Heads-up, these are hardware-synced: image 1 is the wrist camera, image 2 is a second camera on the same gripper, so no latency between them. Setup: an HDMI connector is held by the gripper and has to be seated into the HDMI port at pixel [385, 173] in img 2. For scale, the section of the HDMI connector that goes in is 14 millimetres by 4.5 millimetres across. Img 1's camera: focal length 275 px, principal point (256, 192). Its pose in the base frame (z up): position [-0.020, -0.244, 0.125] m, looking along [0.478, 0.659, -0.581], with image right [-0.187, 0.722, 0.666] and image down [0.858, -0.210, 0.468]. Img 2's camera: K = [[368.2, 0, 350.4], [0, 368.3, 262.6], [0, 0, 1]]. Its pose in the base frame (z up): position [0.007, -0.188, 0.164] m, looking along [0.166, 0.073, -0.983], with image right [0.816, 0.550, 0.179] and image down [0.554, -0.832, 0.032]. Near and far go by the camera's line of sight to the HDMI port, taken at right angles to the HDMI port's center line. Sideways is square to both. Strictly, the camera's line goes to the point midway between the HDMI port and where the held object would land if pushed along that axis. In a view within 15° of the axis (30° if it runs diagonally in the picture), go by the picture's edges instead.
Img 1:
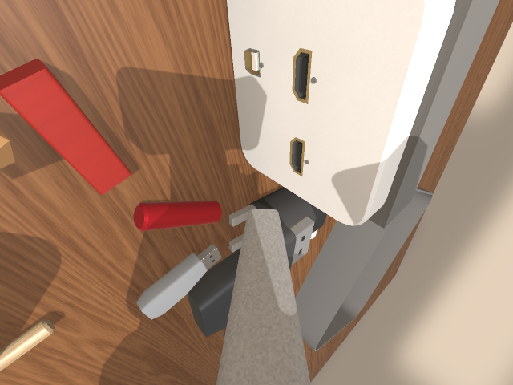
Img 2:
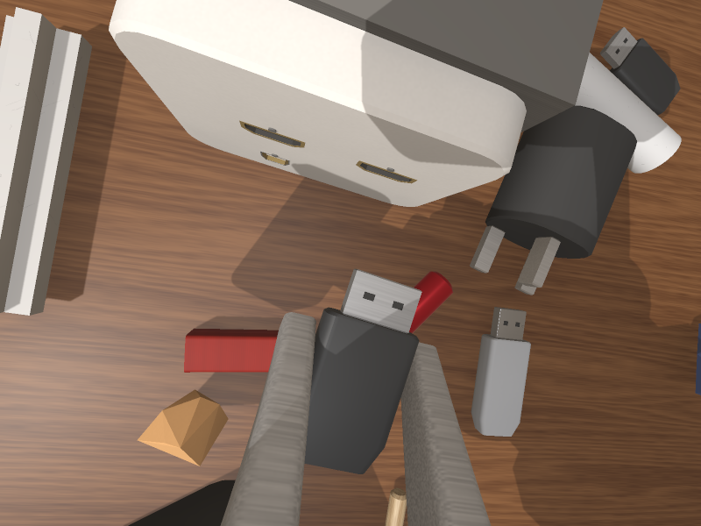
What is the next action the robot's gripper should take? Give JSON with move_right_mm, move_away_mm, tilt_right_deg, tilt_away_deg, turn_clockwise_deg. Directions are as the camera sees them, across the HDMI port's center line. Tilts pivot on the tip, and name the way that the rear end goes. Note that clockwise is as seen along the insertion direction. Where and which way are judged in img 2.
{"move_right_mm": -6.9, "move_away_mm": 28.0, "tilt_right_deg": 3, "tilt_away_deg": 1, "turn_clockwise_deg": -3}
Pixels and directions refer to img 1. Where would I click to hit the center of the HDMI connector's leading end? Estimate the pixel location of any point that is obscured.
(305, 233)
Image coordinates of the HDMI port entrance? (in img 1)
(296, 156)
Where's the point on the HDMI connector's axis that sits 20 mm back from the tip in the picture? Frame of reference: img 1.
(255, 271)
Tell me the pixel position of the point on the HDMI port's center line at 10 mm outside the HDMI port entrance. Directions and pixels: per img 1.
(279, 166)
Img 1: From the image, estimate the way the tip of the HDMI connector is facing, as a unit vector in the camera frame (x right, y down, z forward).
[0.75, -0.43, 0.51]
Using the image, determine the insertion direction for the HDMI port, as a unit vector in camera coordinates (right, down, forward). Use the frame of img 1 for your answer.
[0.74, -0.47, 0.48]
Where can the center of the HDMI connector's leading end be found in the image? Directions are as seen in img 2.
(386, 279)
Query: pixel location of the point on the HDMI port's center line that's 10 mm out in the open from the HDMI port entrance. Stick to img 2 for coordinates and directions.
(375, 207)
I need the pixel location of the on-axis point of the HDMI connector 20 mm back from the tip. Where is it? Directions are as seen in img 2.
(355, 374)
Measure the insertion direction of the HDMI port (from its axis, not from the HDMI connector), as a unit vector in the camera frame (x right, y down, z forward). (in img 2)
[0.27, -0.96, 0.02]
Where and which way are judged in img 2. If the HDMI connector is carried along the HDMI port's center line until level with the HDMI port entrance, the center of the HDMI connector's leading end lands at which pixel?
(424, 143)
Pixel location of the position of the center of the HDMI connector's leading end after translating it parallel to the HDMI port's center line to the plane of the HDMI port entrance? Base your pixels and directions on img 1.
(359, 189)
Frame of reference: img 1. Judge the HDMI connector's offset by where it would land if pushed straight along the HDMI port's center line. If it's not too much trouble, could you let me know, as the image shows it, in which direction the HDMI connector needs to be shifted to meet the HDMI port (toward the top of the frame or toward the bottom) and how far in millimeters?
Toward the top of the frame, 23 mm
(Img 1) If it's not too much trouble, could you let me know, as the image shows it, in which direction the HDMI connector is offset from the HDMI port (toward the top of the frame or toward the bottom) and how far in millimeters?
Toward the bottom of the frame, 23 mm
